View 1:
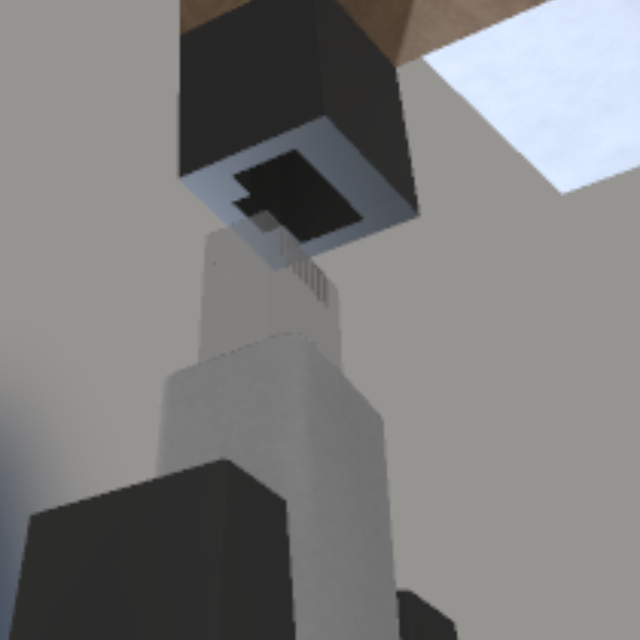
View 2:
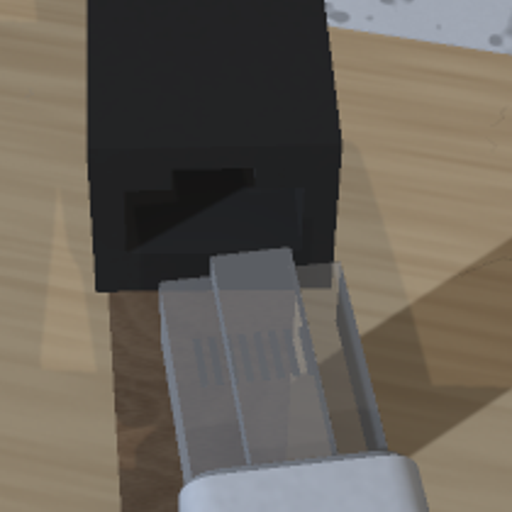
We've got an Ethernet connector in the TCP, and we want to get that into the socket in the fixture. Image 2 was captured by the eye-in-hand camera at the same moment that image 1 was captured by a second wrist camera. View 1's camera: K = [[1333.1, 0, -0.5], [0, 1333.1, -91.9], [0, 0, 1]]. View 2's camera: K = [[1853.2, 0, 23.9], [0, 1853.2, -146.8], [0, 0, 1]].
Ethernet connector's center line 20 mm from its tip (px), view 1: (271, 452)
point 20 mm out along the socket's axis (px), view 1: (312, 386)
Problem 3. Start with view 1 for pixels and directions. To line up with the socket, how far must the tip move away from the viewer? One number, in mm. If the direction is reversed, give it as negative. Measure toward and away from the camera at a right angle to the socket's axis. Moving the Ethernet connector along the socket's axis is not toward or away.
0.6
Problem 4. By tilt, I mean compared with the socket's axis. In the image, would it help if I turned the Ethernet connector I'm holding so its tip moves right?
No
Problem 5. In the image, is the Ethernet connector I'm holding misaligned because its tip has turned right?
Yes
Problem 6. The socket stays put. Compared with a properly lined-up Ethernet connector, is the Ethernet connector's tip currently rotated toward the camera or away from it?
The tip is rotated 6° away from the camera.
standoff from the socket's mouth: 7.7 mm
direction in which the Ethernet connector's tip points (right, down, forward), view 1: [0.17, -0.54, 0.83]
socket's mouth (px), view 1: (298, 197)
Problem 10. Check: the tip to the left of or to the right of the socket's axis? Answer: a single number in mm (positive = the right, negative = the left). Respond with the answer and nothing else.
-2.8
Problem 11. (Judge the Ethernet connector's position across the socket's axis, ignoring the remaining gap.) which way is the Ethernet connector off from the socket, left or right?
left
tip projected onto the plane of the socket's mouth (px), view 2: (241, 202)
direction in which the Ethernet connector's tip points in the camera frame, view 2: [-0.09, -0.68, 0.73]
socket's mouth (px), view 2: (213, 221)
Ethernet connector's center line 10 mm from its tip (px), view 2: (277, 439)
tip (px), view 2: (248, 298)
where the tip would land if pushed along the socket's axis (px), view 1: (268, 194)
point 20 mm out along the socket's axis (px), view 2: (228, 491)
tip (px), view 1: (272, 260)
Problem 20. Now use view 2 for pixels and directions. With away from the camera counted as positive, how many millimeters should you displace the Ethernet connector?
2.0 mm
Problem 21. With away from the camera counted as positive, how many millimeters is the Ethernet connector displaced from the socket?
-2.0 mm
